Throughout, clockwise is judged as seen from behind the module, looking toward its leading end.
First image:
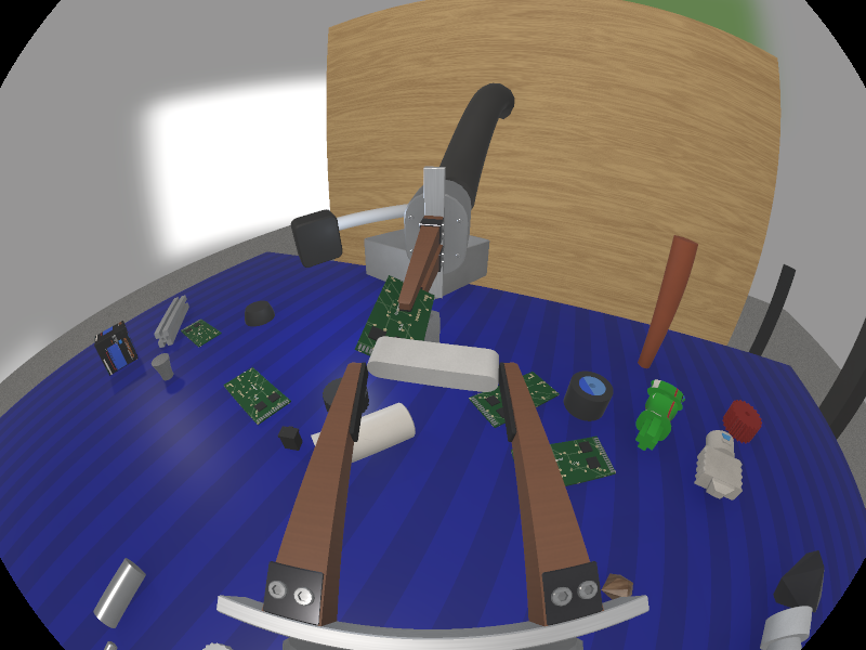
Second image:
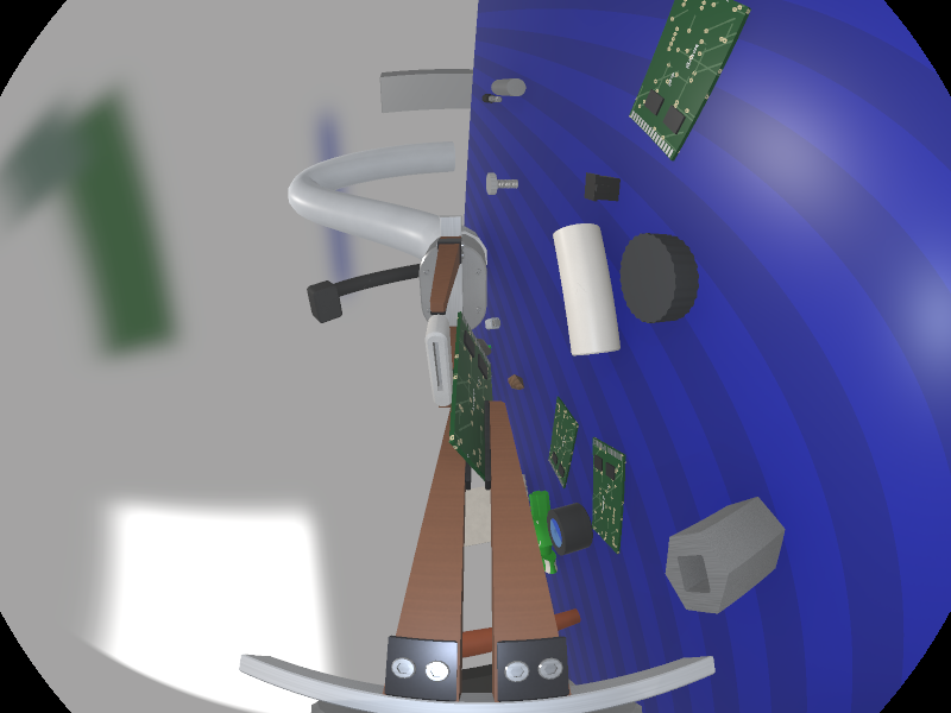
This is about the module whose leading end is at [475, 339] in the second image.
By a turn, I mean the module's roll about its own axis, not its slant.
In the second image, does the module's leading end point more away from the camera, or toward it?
away

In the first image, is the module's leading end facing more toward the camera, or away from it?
toward

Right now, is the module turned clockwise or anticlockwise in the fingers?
anticlockwise
